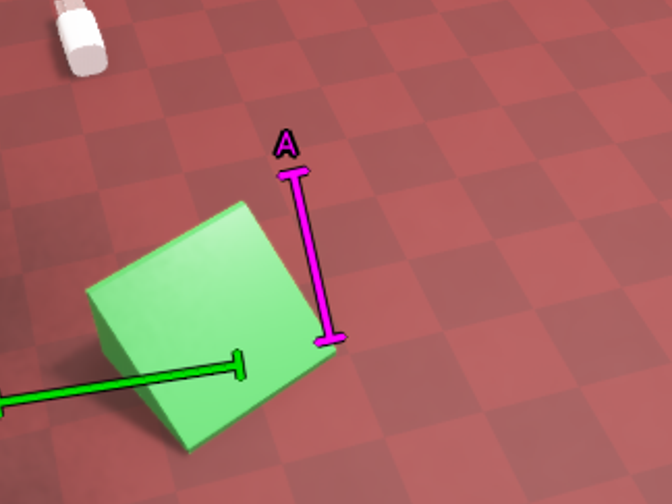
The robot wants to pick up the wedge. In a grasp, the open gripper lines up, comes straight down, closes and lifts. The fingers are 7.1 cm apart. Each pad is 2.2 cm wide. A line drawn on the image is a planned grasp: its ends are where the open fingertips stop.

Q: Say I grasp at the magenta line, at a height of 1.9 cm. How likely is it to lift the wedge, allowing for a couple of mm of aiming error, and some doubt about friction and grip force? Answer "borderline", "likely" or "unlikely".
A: unlikely
